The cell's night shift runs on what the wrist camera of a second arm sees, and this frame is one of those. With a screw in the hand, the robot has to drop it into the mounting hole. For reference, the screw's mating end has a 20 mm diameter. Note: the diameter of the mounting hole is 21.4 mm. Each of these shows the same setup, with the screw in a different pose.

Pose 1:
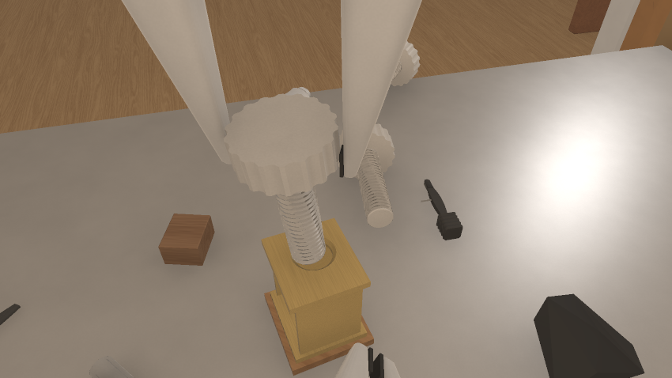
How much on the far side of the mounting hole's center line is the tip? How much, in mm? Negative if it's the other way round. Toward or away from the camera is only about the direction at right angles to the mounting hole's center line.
0.5
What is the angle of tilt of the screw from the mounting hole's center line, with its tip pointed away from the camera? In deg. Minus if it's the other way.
4
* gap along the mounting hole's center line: 1.2 mm

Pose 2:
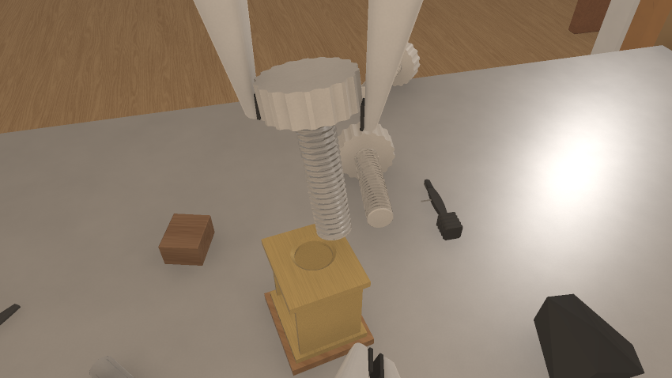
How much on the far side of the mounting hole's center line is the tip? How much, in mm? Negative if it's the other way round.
4.3
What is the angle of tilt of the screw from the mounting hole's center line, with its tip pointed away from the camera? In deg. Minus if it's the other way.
-11
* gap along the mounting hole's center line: 13.0 mm

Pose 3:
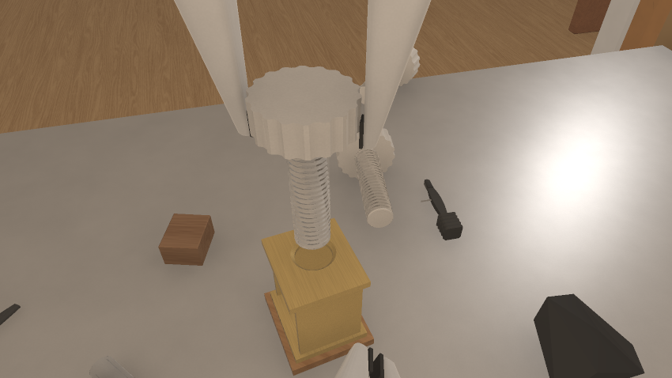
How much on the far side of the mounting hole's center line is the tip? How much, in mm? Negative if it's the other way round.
0.2
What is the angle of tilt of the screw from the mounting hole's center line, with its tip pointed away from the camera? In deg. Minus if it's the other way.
0
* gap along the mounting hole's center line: 12.7 mm

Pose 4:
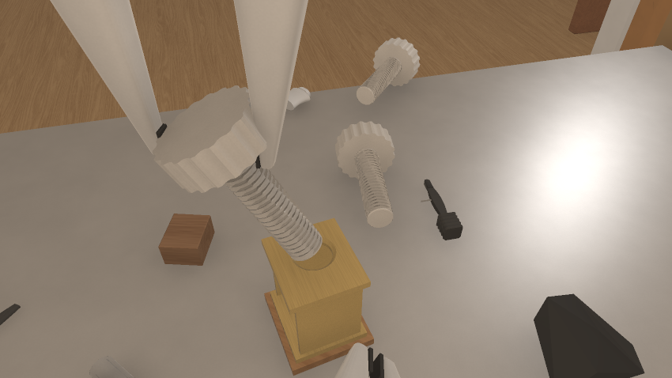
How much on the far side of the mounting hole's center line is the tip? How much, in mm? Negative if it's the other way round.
-5.5
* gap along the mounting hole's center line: 11.6 mm

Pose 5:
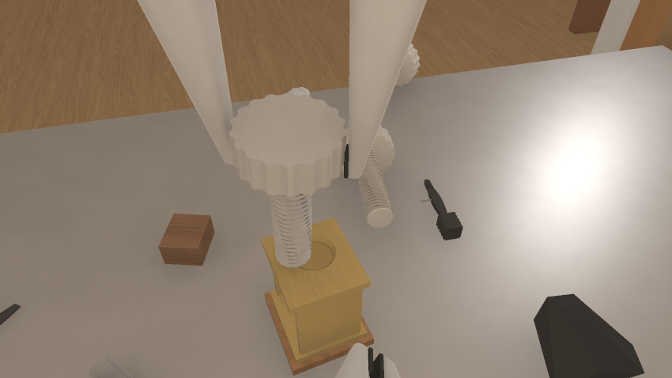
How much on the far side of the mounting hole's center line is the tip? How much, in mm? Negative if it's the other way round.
-2.4
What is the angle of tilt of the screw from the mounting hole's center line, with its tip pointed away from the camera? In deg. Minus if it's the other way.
5
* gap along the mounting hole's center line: 3.4 mm

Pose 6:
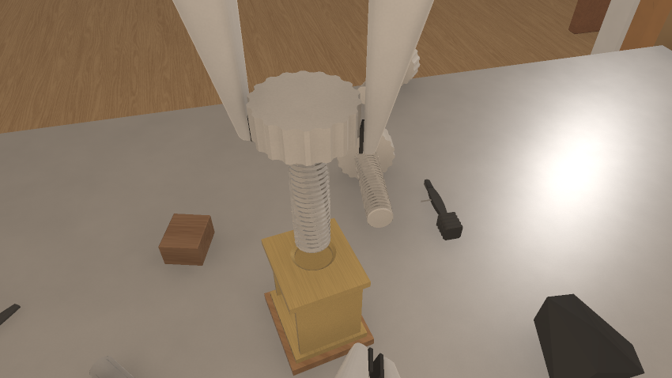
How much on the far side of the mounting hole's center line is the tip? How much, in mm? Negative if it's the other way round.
0.0
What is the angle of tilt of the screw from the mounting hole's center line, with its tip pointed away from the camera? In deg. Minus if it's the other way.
0
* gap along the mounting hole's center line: 10.3 mm

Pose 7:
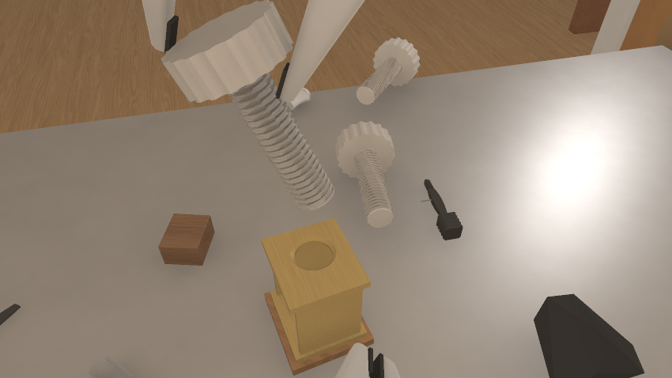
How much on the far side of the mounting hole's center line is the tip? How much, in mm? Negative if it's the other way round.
-3.6
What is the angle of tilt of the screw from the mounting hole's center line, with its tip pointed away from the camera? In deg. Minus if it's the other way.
-8
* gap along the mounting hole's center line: 44.9 mm

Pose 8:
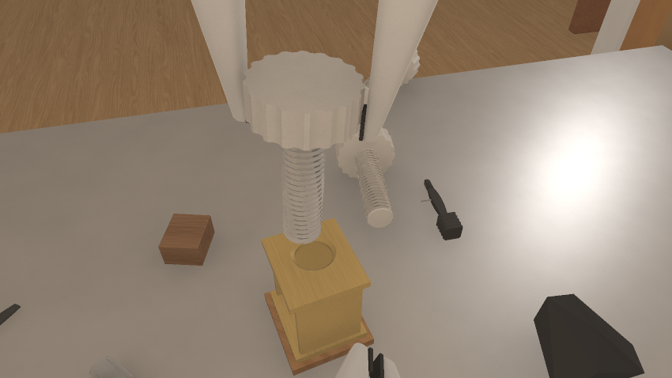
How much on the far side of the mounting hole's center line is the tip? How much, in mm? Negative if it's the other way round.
-3.6
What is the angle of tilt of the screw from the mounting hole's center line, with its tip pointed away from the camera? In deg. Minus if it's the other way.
1
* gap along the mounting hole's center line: 22.1 mm
